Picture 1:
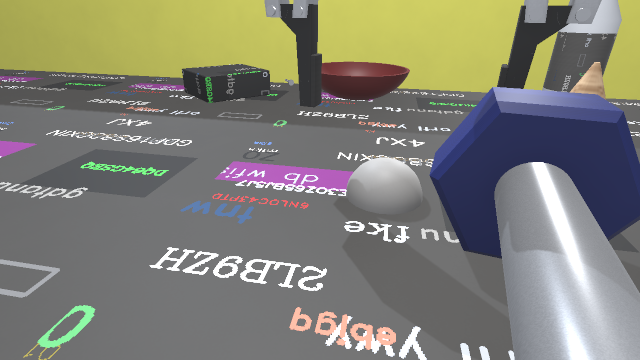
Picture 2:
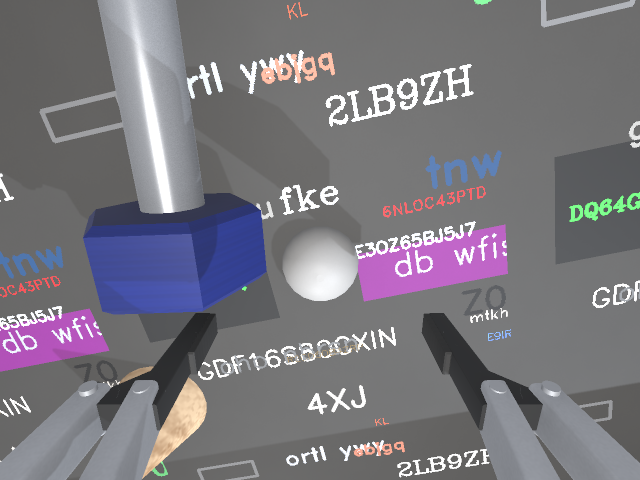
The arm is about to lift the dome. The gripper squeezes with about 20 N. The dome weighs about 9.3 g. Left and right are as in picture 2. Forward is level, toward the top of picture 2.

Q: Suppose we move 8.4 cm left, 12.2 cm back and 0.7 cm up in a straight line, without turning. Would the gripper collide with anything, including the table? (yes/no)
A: yes
